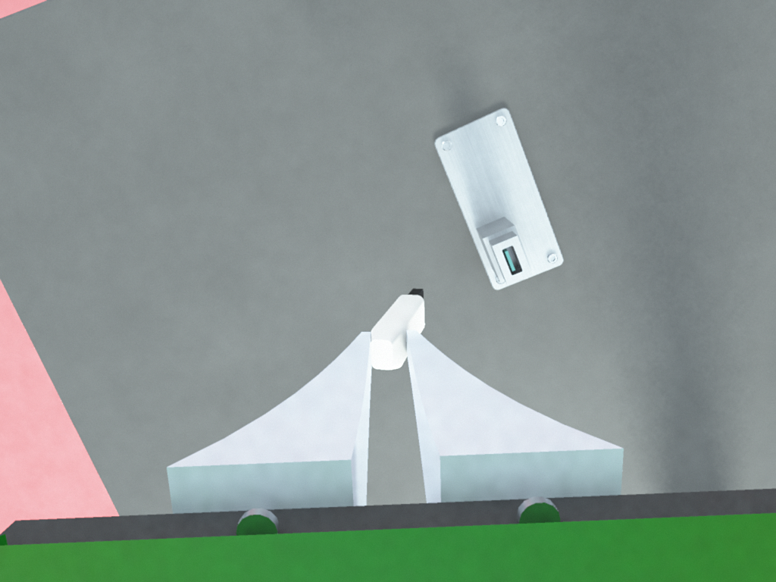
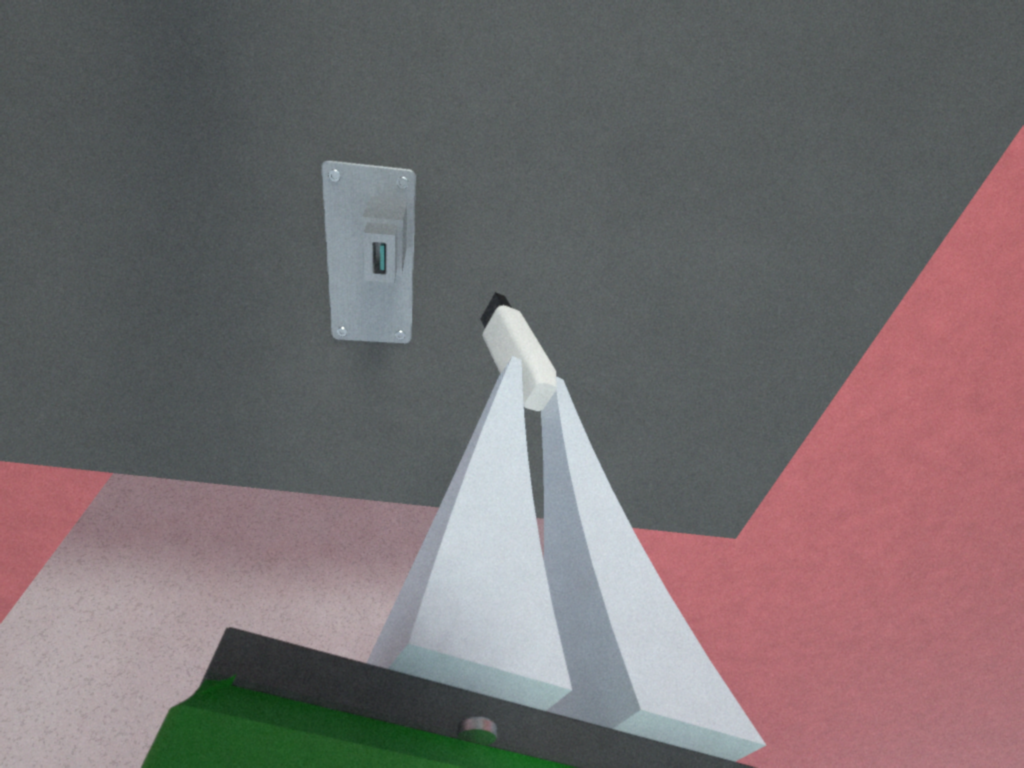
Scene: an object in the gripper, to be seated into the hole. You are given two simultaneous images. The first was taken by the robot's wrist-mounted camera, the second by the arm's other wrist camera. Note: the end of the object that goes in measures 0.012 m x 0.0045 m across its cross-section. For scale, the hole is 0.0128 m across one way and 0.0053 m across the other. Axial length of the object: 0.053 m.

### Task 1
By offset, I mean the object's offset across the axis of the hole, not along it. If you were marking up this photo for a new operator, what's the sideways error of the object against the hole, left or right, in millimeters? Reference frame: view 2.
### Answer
Right, 42.5 mm
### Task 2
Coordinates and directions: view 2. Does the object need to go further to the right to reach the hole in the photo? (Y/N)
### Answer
N
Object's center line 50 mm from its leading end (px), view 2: [537, 391]
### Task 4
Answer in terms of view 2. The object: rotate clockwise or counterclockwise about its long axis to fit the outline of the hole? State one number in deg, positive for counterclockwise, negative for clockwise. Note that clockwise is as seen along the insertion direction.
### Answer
22
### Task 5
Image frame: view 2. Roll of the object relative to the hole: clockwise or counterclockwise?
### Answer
Clockwise
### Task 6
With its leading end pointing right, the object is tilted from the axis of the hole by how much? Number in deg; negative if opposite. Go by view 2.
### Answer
-11
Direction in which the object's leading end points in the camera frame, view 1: [0.27, -0.28, 0.92]
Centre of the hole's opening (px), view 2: [379, 258]
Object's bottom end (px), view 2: [492, 307]
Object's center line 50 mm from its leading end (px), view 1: [384, 351]
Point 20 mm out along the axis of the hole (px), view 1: [520, 271]
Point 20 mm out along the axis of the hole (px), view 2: [373, 278]
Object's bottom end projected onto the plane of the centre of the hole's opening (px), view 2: [487, 280]
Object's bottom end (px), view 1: [418, 302]
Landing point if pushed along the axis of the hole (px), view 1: [418, 286]
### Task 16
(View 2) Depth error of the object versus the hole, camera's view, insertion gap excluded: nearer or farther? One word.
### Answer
farther
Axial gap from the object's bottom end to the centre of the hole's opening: 25.4 mm
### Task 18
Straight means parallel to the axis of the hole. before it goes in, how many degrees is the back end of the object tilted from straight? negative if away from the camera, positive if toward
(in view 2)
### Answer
-4°
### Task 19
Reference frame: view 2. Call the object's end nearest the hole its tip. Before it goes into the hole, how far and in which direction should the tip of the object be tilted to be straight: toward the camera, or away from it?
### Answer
4° away from the camera
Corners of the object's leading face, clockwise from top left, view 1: [412, 288], [423, 288], [424, 316], [413, 316]
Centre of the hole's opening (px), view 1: [512, 260]
